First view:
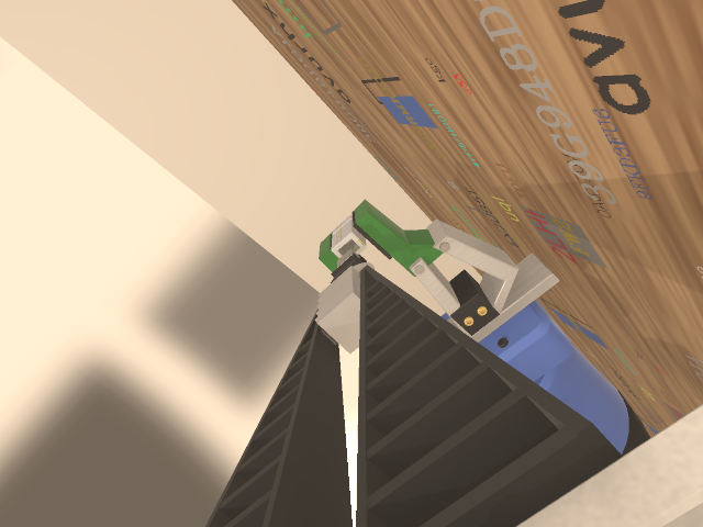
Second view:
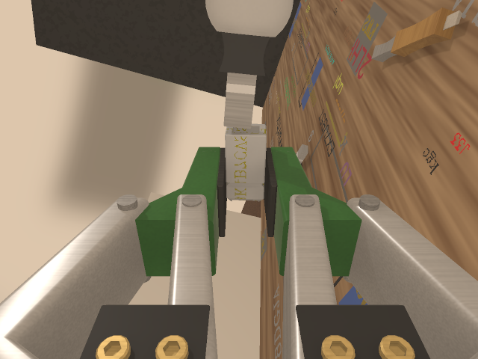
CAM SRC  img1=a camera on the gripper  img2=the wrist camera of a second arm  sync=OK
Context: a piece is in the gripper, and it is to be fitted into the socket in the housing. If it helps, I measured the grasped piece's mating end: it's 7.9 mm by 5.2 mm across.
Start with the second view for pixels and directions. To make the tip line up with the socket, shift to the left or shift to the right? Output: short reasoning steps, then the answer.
Tip at (237, 125), socket at (246, 129)
Gap along the axis ≈ 2.1 mm
Pushed straight in, it lands at (237, 131)
Its miss has a component of 8.5 px to the left
Scale that way ≈ 3.33 px/mm
Offset = 8.5 / 3.33 = 2.6 mm
Final answer: right

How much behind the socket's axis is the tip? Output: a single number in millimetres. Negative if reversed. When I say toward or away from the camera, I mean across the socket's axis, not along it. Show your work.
The second view: tip at (237, 125), socket at (246, 129)
The first view: tip at (348, 258), socket at (348, 248)
Let g be the gap along the axis, d the offset away from the second view's camera, and s the offset to the right in the second view
s ≈ -2.6 mm
In the second view it looks 1.1 mm out along the axis: 0.93 g + 0.37 d = 1.1
In the first view it looks 3.9 mm out along the axis: 0.4 g - 0.66 d - 0.63 s = 3.9
Solving: g = 2.1 mm, d = -2.2 mm
Final answer: -2.2

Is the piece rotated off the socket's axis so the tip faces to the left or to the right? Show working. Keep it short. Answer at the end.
Tip at (237, 125)
30 mm back along its center line: (248, 12)
If it were straight, that would be at (237, 11)
The difference has a component of 10.6 px to the right
At about 3.95 px/mm, that's 10.6 / 3.95 = 2.7 mm
Its back end leans asin(2.7 / 30) = 5° that way, so its tip points to the left
Final answer: left

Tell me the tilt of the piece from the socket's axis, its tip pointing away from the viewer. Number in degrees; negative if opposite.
-5
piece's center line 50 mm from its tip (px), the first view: (350, 307)
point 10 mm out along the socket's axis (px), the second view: (246, 96)
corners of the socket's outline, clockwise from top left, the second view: (233, 125), (259, 125), (259, 132), (232, 132)
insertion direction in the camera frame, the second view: [0.00, 0.86, 0.51]
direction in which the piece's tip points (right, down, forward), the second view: [-0.09, 0.90, 0.43]
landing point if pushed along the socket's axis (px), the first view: (348, 256)

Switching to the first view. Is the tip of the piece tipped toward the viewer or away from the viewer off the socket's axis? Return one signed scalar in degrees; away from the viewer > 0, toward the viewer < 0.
7
